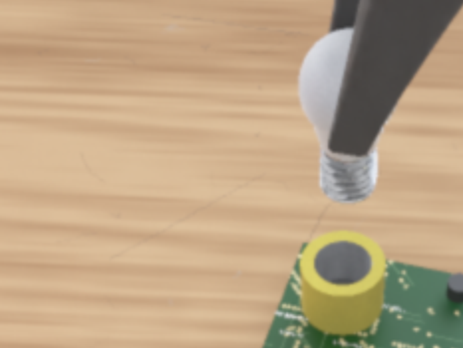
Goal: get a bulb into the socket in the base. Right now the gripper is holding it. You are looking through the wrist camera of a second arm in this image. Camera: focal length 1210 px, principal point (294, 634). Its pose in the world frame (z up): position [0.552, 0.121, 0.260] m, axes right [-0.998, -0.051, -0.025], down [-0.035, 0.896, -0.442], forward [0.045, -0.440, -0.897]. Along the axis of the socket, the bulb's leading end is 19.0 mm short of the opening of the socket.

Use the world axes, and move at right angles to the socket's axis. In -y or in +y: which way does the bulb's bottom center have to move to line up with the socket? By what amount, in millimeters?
7.4 mm +y

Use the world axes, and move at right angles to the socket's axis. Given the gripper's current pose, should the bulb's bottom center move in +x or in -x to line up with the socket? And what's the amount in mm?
0.8 mm +x

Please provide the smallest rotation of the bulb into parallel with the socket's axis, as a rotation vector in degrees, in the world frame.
[-1, 0, 0]

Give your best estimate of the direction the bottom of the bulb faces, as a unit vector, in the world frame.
[0.00, 0.01, -1.00]

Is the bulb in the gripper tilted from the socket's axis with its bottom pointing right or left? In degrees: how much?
0°

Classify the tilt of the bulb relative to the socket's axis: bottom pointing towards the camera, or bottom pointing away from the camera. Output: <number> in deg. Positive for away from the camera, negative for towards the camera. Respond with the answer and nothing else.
-1

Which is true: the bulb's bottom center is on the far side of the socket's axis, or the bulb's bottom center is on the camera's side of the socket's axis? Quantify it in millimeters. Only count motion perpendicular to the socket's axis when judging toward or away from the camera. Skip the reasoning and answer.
7.4 mm to the far side

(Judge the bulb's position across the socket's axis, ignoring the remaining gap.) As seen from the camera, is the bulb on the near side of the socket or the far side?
far

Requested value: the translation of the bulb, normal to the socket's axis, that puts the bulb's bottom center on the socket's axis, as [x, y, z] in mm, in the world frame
[0.8, 7.4, 0.0]
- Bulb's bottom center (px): (347, 185)
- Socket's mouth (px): (342, 262)
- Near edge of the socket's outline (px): (342, 285)
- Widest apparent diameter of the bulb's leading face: 54 px
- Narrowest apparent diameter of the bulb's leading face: 39 px
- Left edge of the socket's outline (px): (313, 262)
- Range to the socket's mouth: 33.0 cm
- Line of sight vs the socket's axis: 43°
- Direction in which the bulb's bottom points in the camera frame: [0.03, 0.45, 0.89]
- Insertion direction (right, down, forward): [0.02, 0.44, 0.90]
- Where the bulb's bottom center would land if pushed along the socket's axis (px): (346, 241)
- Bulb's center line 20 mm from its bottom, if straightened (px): (349, 119)
